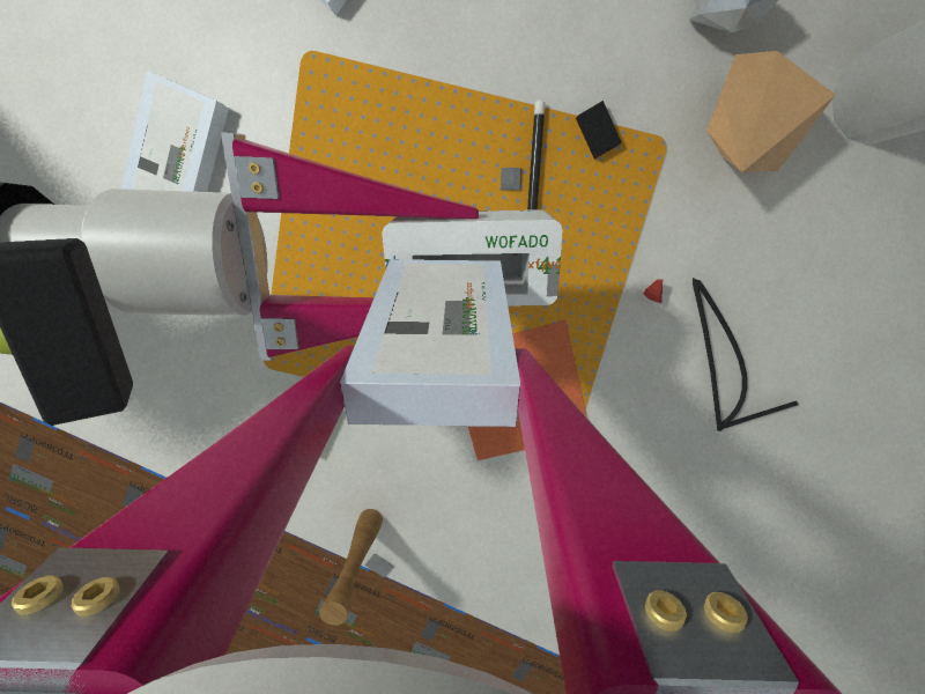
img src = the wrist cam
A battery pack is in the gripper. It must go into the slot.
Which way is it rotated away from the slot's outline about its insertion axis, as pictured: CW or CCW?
CW
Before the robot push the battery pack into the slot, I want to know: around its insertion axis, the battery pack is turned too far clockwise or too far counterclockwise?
Too far clockwise
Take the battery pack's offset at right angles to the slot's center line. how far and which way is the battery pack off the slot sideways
13 mm left
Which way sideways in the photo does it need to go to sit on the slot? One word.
right
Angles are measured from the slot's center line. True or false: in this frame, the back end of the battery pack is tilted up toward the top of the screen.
False
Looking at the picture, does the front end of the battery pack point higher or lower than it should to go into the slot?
higher
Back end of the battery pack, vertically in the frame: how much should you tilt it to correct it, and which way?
9°, up
